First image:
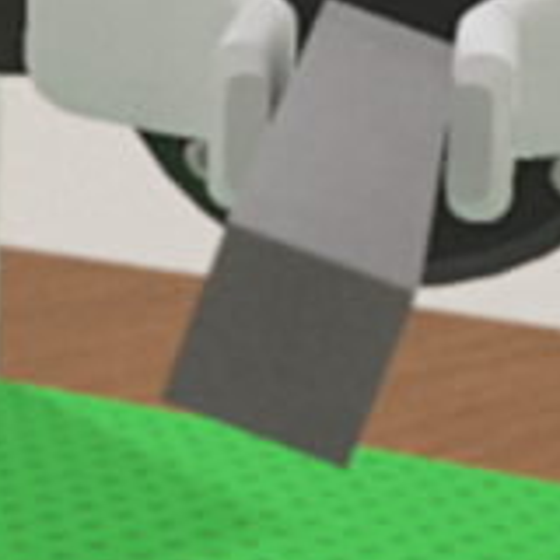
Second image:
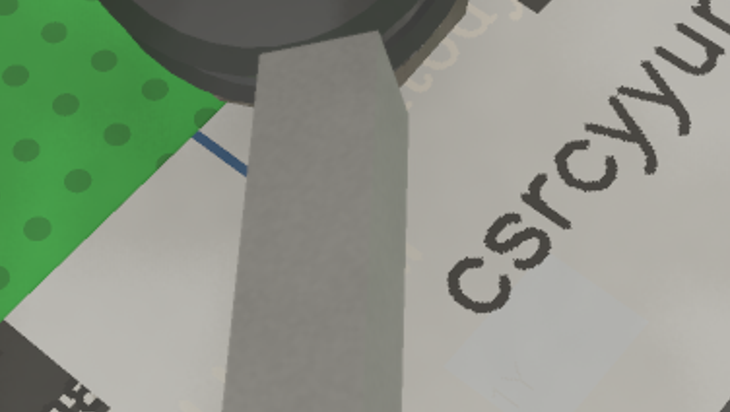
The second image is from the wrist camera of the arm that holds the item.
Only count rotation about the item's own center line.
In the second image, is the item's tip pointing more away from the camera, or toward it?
Away
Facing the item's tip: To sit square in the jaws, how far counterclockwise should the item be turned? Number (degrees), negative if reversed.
+19
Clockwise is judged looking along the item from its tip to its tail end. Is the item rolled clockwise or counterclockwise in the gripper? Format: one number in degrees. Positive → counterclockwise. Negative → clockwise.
-19
